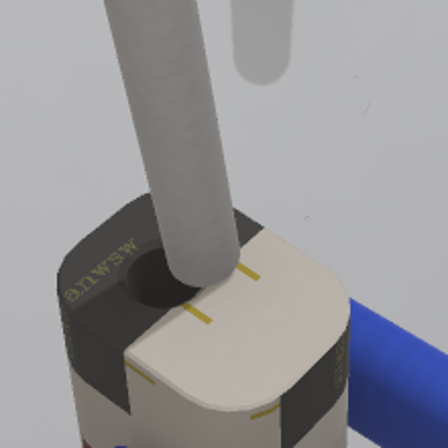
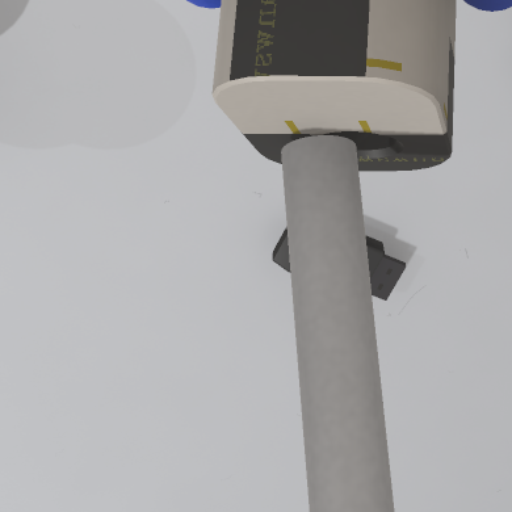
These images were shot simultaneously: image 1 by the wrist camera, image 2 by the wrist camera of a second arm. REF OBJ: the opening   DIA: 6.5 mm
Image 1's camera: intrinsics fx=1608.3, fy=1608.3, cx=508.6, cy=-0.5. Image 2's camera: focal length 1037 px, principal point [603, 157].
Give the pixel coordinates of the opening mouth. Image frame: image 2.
[358, 145]

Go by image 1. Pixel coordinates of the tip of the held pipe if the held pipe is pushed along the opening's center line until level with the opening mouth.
[204, 262]

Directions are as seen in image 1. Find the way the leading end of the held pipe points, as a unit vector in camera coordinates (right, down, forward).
[-0.04, 0.64, 0.77]

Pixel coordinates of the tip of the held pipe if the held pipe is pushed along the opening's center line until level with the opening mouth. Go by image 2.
[319, 139]

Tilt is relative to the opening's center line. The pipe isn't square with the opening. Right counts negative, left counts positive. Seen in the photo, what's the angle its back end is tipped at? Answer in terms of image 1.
4.3°

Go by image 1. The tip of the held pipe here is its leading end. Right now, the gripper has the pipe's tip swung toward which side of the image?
Right

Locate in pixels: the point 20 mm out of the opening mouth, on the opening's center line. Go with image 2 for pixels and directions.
[344, 385]

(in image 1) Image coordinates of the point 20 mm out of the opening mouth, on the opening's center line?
[149, 102]

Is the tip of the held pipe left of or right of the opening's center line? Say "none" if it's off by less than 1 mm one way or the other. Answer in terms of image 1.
right

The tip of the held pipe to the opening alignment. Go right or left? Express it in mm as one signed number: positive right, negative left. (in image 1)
-3.3

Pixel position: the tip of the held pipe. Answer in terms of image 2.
[319, 149]

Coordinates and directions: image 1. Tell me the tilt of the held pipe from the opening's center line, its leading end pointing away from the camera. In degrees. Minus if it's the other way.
8.7

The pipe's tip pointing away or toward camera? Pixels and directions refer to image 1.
away

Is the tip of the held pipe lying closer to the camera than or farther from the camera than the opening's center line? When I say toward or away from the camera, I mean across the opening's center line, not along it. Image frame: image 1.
farther

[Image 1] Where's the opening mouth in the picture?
[165, 272]

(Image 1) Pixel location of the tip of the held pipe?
[204, 255]

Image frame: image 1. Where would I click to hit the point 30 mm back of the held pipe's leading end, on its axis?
[157, 33]

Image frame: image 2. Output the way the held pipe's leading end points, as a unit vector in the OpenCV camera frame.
[-0.18, -0.93, 0.33]

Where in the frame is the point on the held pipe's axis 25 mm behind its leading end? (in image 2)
[347, 456]
